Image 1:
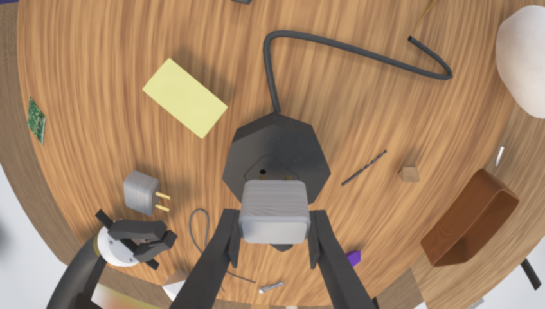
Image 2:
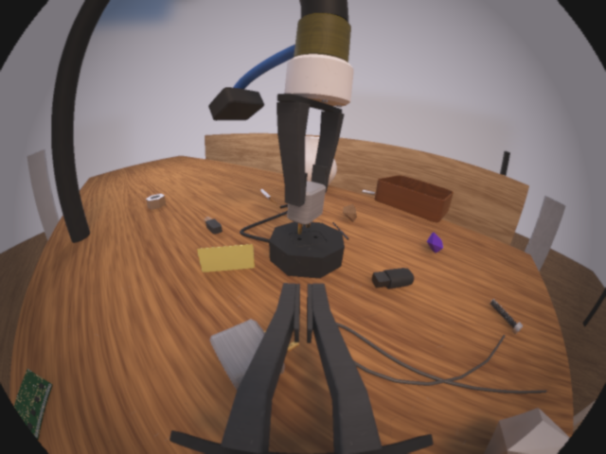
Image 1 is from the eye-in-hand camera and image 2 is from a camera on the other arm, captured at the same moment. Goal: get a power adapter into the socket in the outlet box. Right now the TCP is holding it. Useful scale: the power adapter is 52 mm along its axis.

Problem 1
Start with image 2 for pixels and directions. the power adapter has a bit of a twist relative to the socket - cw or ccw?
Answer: ccw

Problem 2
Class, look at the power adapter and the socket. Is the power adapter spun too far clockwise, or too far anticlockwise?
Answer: anticlockwise

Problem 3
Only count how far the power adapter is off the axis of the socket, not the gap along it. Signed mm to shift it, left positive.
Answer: -4.6 mm

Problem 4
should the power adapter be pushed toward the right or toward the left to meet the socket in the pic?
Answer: toward the right

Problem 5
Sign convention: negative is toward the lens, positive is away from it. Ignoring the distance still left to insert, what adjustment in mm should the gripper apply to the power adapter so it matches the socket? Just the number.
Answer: -5.1

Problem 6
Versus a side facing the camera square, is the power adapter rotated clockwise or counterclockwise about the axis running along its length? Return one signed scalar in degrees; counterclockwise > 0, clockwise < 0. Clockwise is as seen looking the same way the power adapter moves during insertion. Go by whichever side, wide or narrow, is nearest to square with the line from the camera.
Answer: -28

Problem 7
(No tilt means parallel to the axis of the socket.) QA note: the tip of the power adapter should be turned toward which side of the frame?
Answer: Right

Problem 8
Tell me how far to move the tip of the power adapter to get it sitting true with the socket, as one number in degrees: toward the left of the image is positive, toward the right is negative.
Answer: -2°

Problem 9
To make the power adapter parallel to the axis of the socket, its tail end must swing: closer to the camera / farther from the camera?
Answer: Farther

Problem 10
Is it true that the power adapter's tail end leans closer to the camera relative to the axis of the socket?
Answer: Yes
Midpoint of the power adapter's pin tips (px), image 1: x=275, y=176
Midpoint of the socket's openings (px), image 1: x=272, y=178
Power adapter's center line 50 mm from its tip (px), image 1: x=274, y=231
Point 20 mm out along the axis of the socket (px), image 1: x=271, y=195
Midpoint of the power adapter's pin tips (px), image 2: x=303, y=230
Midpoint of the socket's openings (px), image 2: x=307, y=238
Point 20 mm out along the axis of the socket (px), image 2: x=308, y=221
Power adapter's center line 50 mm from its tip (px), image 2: x=308, y=188
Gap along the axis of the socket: 6.5 mm
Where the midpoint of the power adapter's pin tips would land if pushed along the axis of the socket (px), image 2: x=303, y=235
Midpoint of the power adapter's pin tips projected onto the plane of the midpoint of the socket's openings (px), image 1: x=275, y=171
